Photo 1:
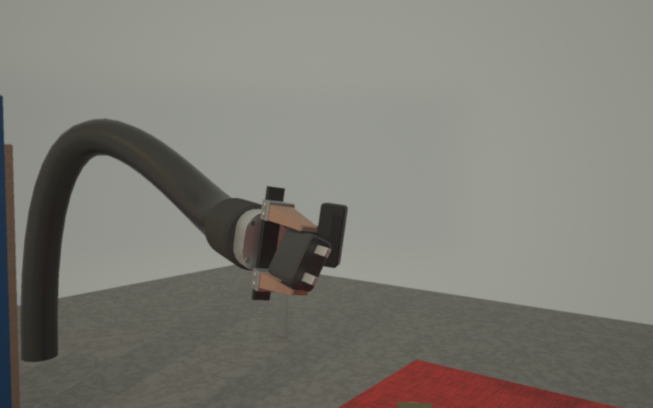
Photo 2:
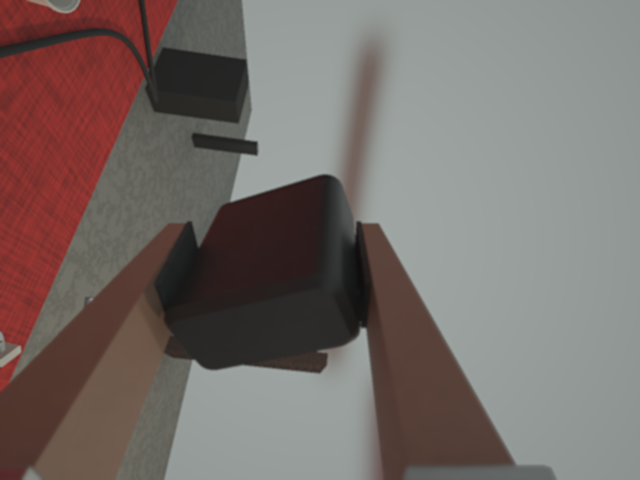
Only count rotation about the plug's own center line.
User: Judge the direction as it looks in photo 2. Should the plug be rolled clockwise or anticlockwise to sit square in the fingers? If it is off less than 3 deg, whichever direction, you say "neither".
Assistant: Clockwise

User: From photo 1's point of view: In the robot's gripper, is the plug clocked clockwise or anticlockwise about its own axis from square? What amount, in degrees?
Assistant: Clockwise, 19 deg

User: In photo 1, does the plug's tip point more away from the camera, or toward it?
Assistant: Toward

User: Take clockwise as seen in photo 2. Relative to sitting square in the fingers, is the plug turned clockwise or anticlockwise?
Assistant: Anticlockwise

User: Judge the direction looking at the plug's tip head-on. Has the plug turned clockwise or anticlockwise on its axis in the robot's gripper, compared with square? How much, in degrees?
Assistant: Clockwise, 19 deg
